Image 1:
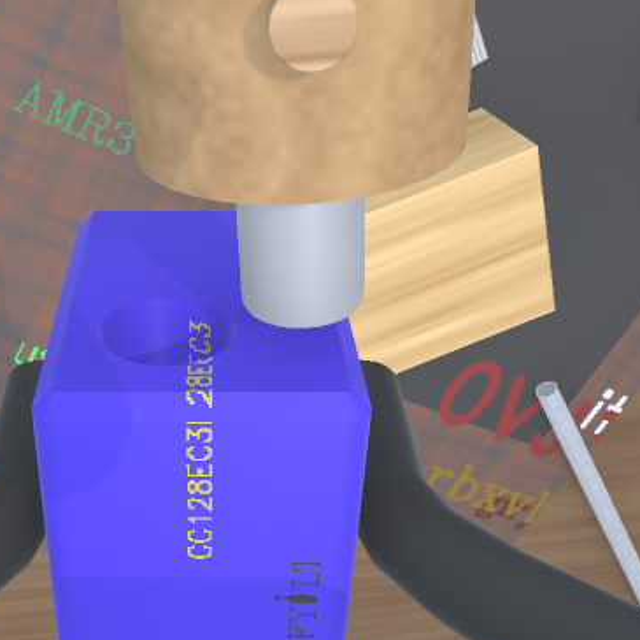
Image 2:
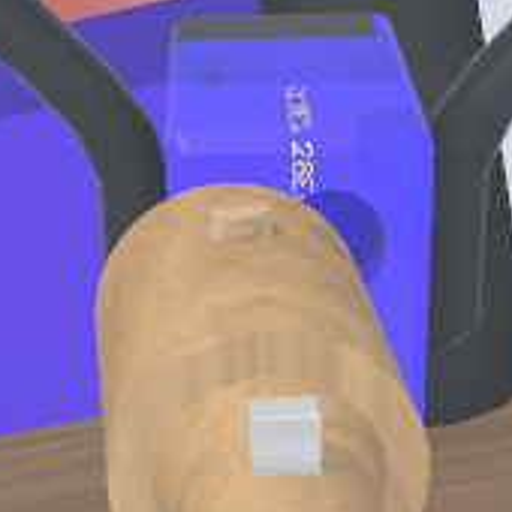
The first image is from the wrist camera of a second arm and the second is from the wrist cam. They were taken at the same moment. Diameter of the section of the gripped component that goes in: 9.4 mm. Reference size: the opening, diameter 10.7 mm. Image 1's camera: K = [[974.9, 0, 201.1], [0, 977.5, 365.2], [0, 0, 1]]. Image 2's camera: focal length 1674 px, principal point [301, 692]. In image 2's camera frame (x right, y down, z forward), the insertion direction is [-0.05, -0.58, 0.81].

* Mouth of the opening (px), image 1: [167, 329]
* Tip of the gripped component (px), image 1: [302, 299]
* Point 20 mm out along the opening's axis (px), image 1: [161, 75]
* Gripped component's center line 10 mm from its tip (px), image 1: [299, 177]
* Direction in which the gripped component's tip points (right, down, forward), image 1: [0.08, 0.85, 0.53]
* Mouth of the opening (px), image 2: [330, 246]
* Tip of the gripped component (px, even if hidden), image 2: [217, 261]
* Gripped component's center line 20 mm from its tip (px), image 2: [238, 350]
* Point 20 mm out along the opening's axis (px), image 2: [345, 332]
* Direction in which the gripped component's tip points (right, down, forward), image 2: [-0.13, -0.58, 0.81]
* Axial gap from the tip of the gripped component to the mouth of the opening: 3 mm
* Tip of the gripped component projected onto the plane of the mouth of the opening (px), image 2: [217, 250]
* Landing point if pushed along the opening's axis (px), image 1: [300, 328]
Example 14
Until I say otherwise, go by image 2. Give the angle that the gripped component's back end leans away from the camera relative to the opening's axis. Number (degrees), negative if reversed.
1
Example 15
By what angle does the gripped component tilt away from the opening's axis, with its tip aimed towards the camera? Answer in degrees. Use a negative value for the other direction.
1
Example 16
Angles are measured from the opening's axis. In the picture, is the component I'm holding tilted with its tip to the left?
Yes
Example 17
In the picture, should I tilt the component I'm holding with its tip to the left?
No
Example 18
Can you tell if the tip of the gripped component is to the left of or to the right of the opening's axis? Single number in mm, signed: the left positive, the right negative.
11
